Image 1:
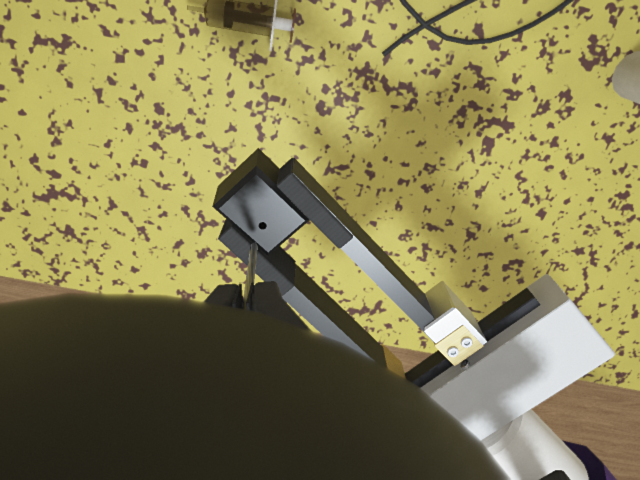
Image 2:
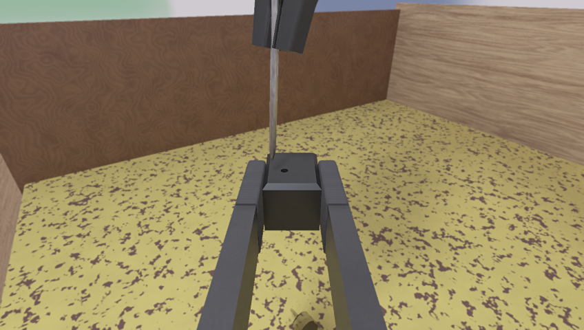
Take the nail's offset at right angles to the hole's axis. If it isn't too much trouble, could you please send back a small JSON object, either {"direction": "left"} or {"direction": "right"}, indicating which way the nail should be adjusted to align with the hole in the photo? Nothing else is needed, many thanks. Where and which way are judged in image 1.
{"direction": "right"}
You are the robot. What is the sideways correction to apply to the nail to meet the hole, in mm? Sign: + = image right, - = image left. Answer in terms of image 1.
+2.9 mm
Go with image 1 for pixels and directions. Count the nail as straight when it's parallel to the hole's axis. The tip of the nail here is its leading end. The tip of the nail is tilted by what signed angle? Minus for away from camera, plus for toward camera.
-4°
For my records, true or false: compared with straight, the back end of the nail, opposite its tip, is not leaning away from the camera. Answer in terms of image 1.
True
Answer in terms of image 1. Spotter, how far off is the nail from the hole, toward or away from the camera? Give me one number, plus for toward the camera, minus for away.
-4.9 mm
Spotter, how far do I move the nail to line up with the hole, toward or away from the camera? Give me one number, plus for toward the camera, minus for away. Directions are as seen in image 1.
+4.9 mm
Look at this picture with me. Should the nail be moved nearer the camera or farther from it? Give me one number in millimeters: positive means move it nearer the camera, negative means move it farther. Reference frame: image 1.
+4.9 mm
